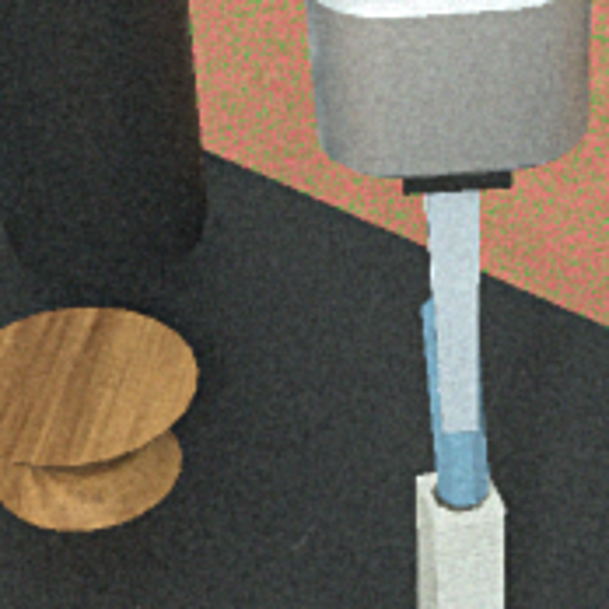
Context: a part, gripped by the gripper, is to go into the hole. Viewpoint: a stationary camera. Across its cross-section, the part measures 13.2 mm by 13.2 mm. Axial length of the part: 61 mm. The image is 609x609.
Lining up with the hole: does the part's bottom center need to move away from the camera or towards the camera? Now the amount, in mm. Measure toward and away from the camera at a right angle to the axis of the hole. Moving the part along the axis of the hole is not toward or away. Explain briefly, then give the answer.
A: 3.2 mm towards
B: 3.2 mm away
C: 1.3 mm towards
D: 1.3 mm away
Bottom at (463, 487), hole at (460, 492)
Gap along the axis ≈ 5.0 mm
Pushed straight in, it lands at (463, 501)
Its miss has a component of 8.4 px towards the camera
Scale that way ≈ 2.59 px/mm
Offset = 8.4 / 2.59 = 3.2 mm
Answer: B

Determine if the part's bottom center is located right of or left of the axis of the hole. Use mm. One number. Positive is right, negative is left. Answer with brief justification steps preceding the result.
Bottom at (463, 487), hole at (460, 492)
Gap along the axis ≈ 5.0 mm
Pushed straight in, it lands at (463, 501)
Its miss has a component of 3.2 px right
Scale that way ≈ 3.79 px/mm
Offset = 3.2 / 3.79 = 0.8 mm
Answer: 0.8
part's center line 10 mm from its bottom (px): (461, 460)
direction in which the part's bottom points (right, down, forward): [0.08, 0.71, 0.70]
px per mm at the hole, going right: 3.8
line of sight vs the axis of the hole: 47°
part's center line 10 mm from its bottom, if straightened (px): (463, 458)
